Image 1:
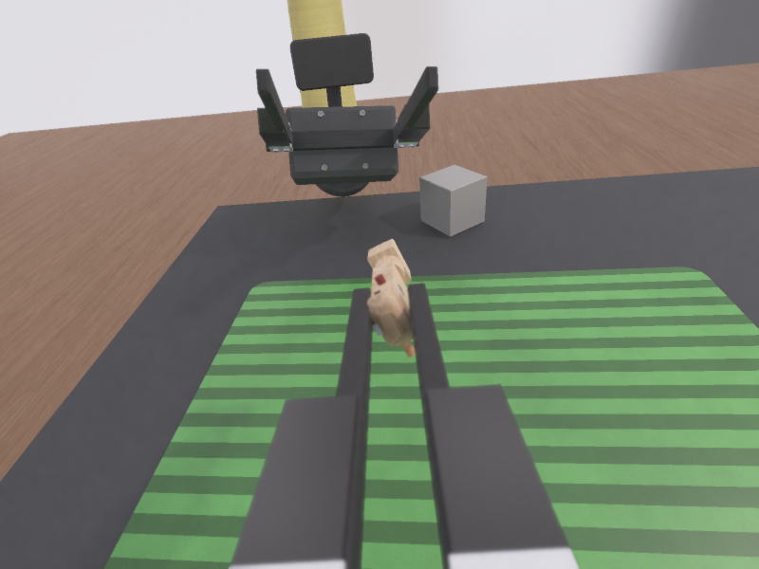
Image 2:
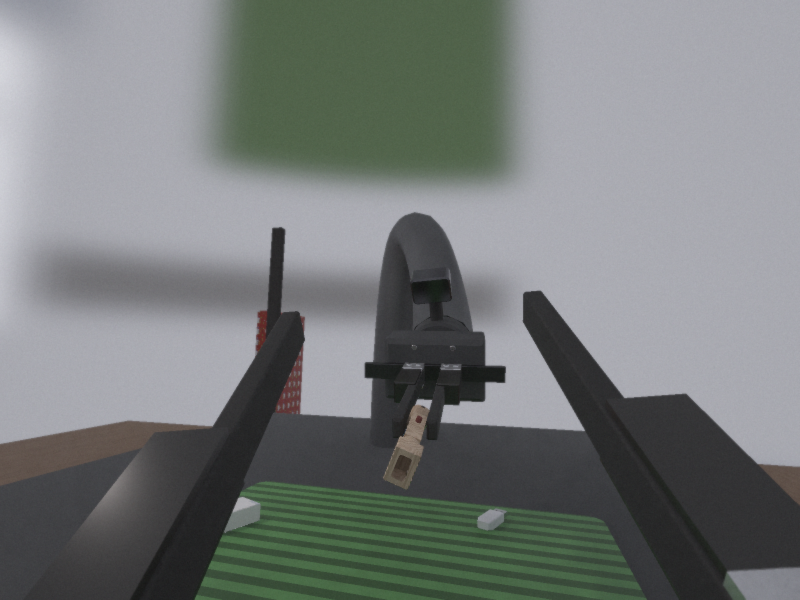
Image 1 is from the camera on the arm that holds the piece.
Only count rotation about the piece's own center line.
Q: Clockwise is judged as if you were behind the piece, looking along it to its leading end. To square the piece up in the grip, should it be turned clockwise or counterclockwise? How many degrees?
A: Clockwise, 22°
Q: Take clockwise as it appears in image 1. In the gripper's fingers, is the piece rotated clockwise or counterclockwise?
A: Counterclockwise
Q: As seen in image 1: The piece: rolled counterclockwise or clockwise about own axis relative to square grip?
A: Counterclockwise
